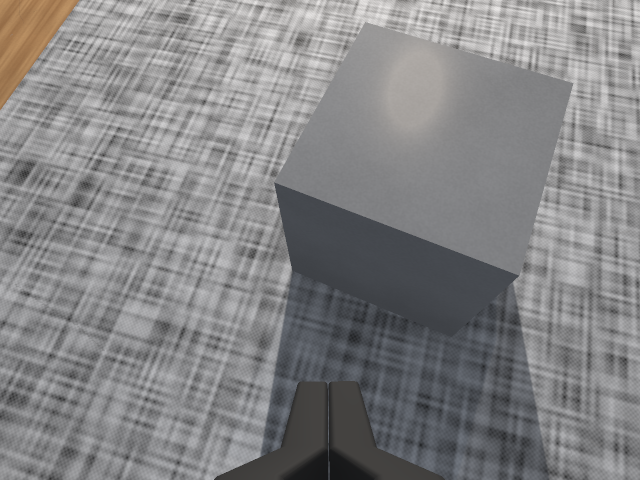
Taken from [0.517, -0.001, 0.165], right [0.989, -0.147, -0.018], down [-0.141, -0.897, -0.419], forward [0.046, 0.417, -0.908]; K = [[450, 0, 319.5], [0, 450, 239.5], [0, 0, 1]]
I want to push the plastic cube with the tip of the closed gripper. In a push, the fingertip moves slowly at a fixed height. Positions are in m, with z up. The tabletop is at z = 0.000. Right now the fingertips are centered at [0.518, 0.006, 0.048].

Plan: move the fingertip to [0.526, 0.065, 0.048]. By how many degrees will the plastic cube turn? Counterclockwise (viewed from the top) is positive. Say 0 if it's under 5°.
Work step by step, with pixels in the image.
The push goes from [328, 417] to [323, 202].
In the image, it goes mostly up.
The center of mass is at [411, 191]. Projected to the push's height, it's at [420, 163].
The push's line passes left of the center of mass.
Pushing up, left of the center of mass, turns it clockwise.
Answer: -18

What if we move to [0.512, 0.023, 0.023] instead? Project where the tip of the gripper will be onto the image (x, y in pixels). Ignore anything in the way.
[299, 366]

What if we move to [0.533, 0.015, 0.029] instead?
[374, 379]
